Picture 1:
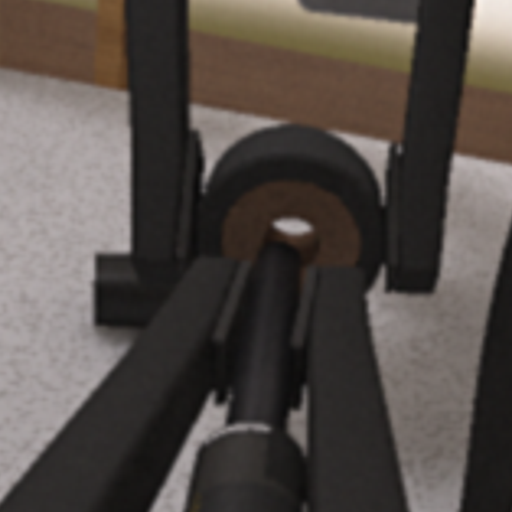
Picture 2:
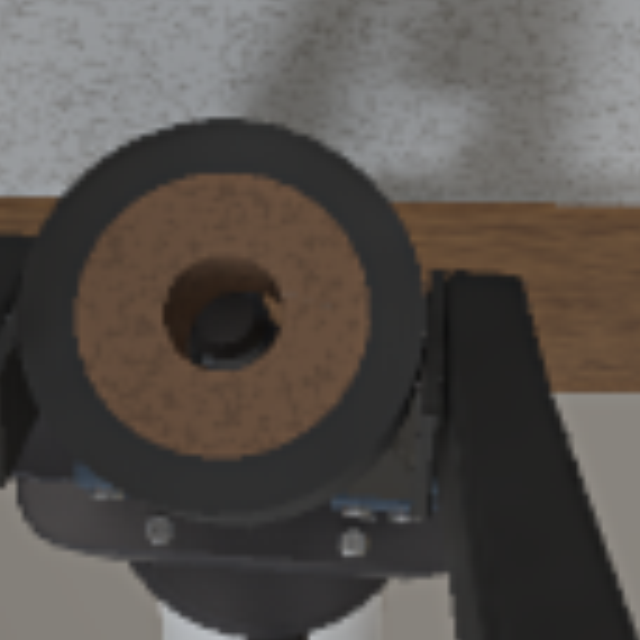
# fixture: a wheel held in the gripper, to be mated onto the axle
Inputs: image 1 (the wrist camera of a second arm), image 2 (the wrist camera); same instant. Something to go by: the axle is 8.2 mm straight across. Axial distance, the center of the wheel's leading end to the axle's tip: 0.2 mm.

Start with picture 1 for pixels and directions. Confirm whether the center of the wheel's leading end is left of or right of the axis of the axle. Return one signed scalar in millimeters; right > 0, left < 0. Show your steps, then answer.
Leading end at (291, 245), axle at (279, 258)
Gap along the axis ≈ 0.2 mm
Pushed straight on, it lands at (291, 245)
Its miss has a component of 10.0 px right
Scale that way ≈ 5.76 px/mm
Offset = 10.0 / 5.76 = 1.7 mm
So: +1.7
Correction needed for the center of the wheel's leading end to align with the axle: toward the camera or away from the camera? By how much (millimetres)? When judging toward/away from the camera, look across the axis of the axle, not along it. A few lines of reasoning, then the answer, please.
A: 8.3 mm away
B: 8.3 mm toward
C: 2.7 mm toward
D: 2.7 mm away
Picture 1: leading end at (291, 245), axle at (279, 258)
Picture 2: leading end at (242, 343), axle at (223, 314)
Let g be the gap along the axis, d the offset away from picture 1's camera, and s the offset to the right in picture 1
s ≈ 1.7 mm
In picture 1 it looks 2.6 mm out along the axis: 0.44 g - 0.9 d + 0.01 s = 2.6
In picture 2 it looks -3.1 mm out along the axis: 0.21 g + 0.85 d - 0.48 s = -3.1
Solving: g = 0.2 mm, d = -2.7 mm
So: D
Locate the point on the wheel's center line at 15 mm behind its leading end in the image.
(294, 211)
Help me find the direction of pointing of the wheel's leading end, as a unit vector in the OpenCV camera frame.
[0.11, 0.48, -0.87]
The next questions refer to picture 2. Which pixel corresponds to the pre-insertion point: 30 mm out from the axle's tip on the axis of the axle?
(181, 243)
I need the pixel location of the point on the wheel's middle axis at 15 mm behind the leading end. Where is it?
(224, 314)
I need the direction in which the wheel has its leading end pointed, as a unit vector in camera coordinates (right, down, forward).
[-0.09, 0.17, 0.98]
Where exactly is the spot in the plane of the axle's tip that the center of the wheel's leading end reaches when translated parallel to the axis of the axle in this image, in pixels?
(242, 343)
